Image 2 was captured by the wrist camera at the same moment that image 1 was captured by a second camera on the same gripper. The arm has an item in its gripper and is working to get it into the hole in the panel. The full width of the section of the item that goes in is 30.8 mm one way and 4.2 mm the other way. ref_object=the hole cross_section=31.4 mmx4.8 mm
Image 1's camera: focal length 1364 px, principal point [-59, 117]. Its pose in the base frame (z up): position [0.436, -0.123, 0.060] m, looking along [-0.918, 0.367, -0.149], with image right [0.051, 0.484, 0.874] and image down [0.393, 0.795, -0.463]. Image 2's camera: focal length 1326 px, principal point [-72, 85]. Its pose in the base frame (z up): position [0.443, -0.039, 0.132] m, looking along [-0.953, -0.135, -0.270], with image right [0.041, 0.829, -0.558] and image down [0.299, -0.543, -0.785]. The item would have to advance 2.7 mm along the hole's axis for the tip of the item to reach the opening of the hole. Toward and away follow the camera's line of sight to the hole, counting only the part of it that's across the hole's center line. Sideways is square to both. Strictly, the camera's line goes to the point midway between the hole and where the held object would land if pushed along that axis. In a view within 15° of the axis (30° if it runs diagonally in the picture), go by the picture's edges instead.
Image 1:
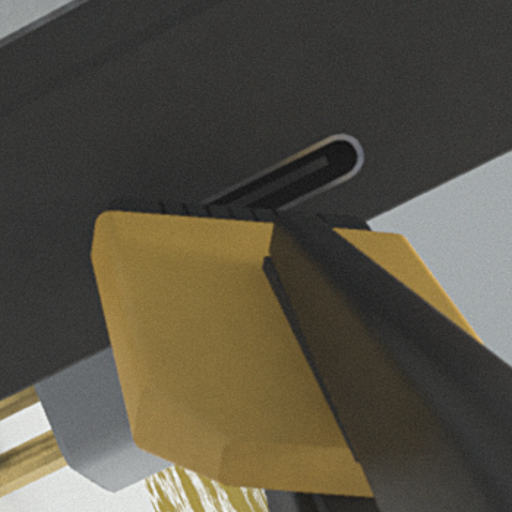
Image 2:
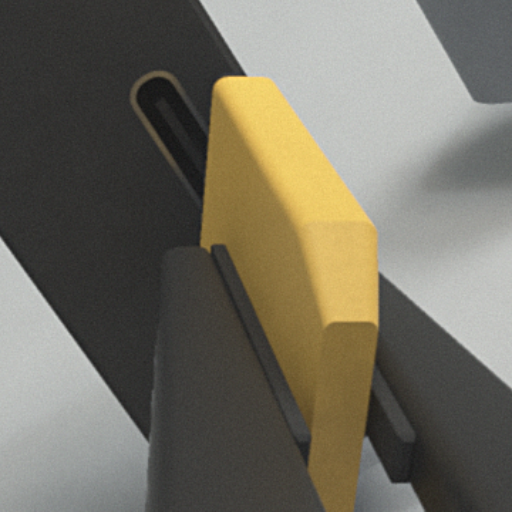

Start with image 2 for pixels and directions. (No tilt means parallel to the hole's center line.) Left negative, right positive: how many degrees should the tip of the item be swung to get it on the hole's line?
-2°
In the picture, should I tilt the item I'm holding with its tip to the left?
Yes
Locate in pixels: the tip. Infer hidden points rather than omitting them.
[219, 192]
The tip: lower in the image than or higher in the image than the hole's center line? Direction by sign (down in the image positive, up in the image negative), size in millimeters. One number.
0
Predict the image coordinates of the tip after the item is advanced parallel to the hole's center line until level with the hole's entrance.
[214, 184]
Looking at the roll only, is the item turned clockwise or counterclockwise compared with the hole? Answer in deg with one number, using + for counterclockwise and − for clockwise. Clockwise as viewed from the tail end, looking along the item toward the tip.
-34
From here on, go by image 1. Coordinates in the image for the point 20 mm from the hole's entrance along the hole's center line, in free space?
[280, 298]
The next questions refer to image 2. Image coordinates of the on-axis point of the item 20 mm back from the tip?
[258, 273]
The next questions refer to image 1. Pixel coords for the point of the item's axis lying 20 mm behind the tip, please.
[275, 305]
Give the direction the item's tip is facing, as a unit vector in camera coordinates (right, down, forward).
[0.00, -0.35, 0.94]
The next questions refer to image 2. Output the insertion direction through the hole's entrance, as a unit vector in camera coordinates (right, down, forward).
[-0.04, -0.30, 0.95]
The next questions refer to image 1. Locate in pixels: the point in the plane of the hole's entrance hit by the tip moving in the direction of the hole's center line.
[230, 212]
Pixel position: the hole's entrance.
[232, 210]
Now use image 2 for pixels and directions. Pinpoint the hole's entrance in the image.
[212, 182]
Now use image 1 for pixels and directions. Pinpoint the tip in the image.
[236, 222]
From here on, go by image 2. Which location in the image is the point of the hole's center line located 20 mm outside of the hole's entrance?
[258, 251]
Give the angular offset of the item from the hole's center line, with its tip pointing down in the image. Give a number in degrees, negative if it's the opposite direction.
-3
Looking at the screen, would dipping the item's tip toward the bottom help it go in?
Yes
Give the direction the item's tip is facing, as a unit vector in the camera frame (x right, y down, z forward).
[0.00, -0.35, 0.94]
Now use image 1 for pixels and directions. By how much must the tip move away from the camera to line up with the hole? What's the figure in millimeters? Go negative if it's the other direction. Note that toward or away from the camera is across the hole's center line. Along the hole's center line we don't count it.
0
